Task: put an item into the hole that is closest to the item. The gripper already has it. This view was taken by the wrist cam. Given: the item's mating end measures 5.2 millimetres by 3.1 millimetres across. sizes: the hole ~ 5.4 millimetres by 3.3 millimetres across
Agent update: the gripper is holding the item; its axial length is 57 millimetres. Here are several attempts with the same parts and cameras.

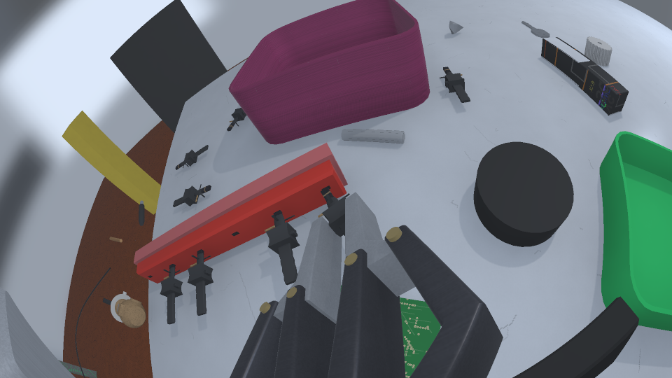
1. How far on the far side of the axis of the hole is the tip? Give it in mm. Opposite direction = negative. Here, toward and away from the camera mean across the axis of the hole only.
0

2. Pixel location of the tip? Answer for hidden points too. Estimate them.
x=324, y=190

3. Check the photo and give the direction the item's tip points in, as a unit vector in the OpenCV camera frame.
[-0.36, -0.50, 0.79]

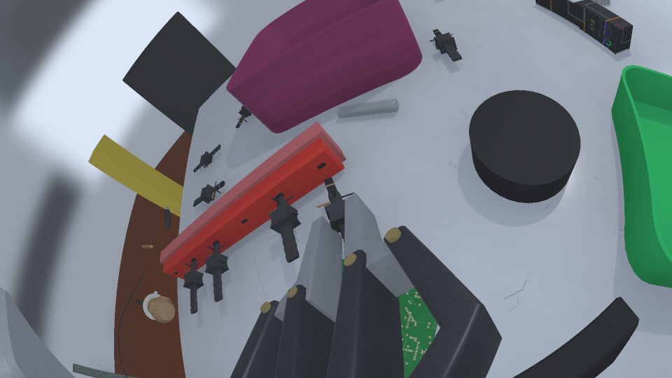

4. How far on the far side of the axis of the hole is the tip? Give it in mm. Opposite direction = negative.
2

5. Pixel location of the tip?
x=328, y=179

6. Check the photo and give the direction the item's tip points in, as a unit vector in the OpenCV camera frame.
[-0.29, -0.70, 0.65]

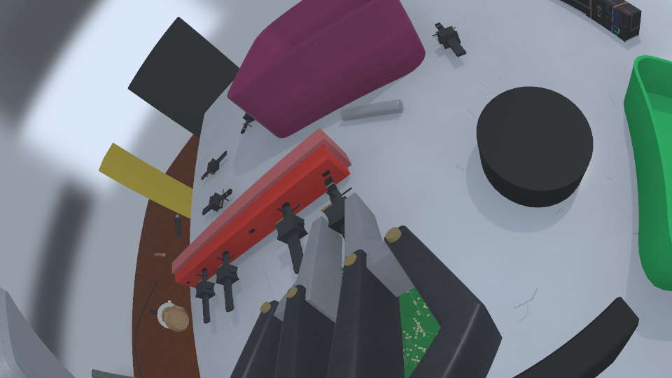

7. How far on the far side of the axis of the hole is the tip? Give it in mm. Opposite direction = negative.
0

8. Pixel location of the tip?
x=328, y=179

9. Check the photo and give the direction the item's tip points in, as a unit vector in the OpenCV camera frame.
[-0.29, -0.70, 0.65]

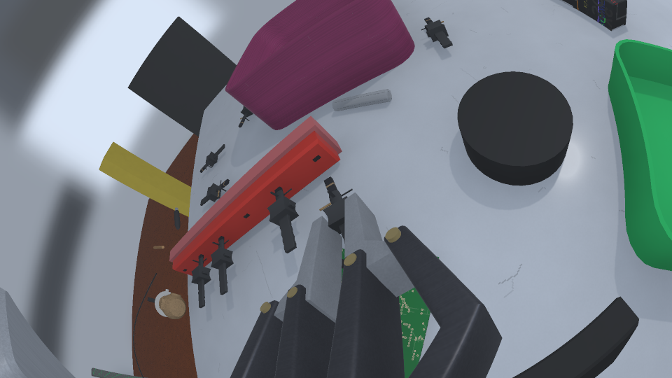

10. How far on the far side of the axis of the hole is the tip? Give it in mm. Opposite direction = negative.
3

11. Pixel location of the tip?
x=328, y=179

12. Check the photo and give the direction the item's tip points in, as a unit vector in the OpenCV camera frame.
[-0.29, -0.70, 0.65]

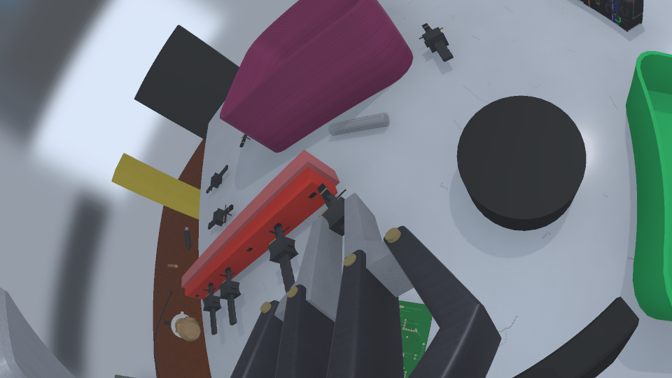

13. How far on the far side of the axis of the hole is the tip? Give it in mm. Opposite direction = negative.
-6

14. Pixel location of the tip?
x=321, y=187

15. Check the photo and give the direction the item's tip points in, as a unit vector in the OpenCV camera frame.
[-0.43, -0.56, 0.71]
